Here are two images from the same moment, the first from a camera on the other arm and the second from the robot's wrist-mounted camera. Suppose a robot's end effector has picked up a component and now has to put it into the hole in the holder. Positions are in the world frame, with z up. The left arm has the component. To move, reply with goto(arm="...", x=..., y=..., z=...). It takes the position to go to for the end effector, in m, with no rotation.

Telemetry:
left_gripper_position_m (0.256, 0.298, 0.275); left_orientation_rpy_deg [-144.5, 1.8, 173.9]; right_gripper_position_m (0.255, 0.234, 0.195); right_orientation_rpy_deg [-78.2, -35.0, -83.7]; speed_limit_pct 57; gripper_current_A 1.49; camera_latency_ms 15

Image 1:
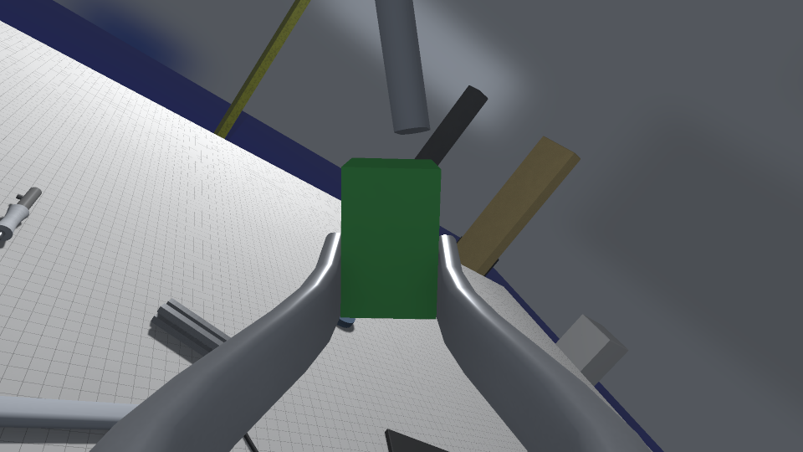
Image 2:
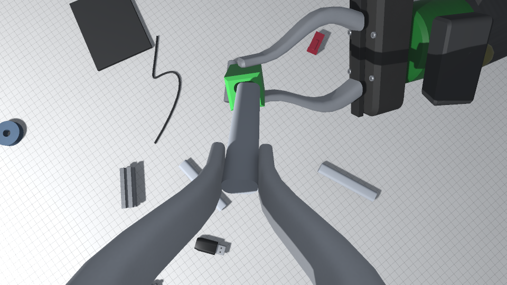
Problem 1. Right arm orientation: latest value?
[-78.2, -35.0, -83.7]
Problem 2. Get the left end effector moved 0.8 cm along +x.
goto(arm="left", x=0.264, y=0.298, z=0.275)
